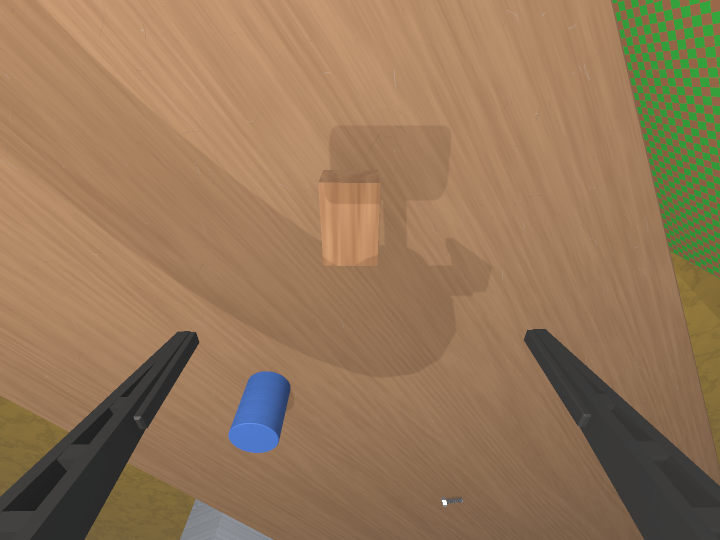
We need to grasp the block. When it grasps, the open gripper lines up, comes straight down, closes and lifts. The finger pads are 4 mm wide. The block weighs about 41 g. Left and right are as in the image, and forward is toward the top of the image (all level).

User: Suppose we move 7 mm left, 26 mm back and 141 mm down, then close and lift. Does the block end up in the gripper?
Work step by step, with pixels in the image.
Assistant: Open fingertips: (282, 228) and (417, 227)
Their height above the table: 12 mm
Way in: clear.
The fingers overlap it by 20 mm from their tips.
Width at the pads: 36 mm
Once gripped, the pads press on it head-on.
Weight: about 41 g
Center of mass: (350, 218), 9 mm horizontally from the middle of where it's gripped
The pads can hold that.
Answer: Yes

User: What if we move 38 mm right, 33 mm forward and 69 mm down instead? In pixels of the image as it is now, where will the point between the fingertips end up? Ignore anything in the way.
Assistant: (451, 165)

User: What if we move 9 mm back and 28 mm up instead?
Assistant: (361, 446)

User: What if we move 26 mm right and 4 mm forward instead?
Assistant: (450, 323)

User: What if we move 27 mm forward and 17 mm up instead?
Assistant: (362, 291)

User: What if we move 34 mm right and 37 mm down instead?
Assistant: (446, 271)

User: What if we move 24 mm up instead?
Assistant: (361, 406)

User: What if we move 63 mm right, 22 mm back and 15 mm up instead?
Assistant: (580, 427)
